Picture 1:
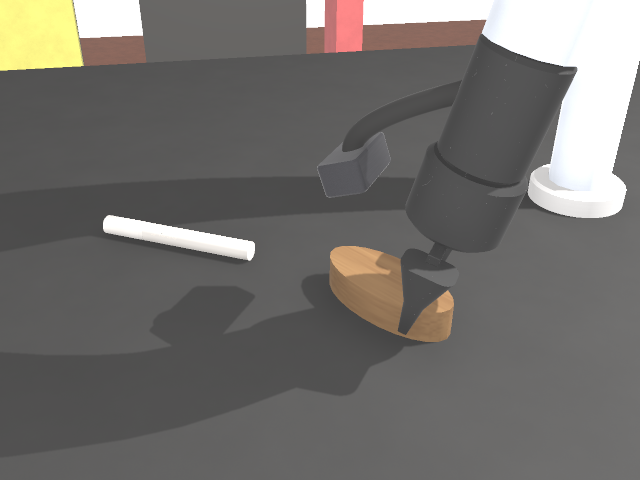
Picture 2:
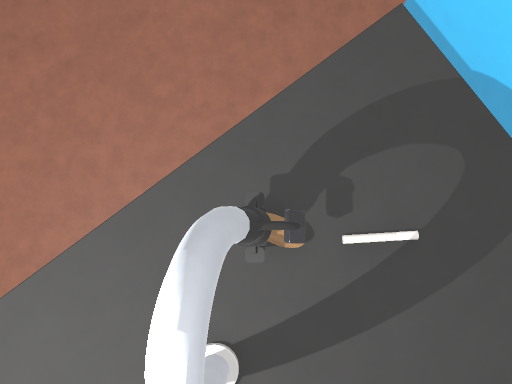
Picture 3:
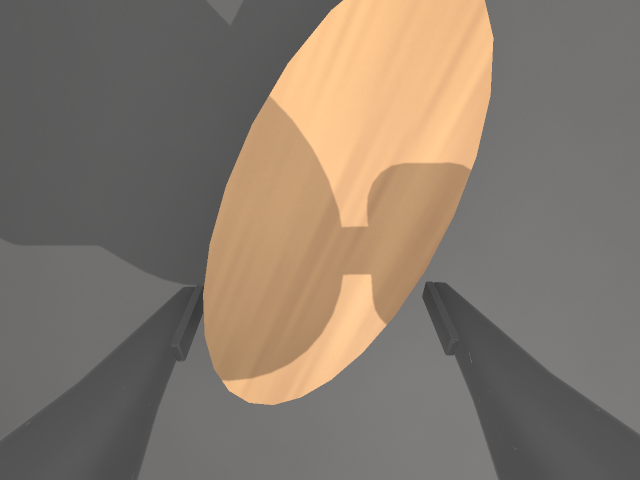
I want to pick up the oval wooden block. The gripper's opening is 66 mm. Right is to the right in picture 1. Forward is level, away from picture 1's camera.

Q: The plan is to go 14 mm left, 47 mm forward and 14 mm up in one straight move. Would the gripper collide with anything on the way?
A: Yes
